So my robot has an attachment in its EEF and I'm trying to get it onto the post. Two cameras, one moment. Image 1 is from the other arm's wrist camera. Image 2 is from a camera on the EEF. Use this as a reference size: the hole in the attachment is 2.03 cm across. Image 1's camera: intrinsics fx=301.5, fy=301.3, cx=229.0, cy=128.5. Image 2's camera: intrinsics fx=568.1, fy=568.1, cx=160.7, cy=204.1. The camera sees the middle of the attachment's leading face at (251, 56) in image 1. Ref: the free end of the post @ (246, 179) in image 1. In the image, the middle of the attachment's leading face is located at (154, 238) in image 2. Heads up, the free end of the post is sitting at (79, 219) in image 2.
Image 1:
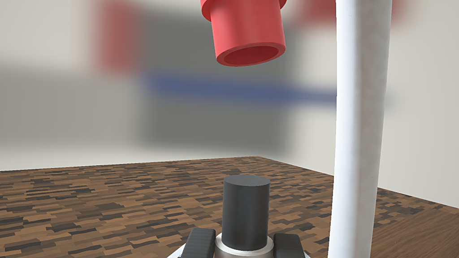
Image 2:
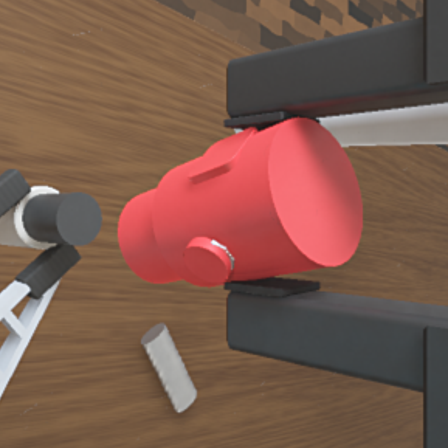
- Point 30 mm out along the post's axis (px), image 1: (250, 105)
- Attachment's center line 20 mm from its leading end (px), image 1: (243, 3)
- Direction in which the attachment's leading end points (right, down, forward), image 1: [0.13, 0.99, -0.07]
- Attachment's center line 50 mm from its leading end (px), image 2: (300, 195)
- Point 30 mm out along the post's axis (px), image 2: (132, 220)
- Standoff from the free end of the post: 0.0479 m
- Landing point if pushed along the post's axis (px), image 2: (65, 232)
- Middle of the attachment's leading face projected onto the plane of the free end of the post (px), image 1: (245, 184)

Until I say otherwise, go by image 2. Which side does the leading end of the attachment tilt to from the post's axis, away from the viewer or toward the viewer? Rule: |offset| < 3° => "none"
none

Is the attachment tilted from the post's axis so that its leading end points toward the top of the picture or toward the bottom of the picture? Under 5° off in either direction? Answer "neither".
Down

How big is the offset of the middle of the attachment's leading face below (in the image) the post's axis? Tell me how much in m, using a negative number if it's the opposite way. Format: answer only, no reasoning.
+0.0047

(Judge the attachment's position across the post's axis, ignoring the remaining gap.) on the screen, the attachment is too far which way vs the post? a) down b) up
a

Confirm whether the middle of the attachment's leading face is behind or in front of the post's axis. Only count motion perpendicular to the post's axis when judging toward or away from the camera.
In front
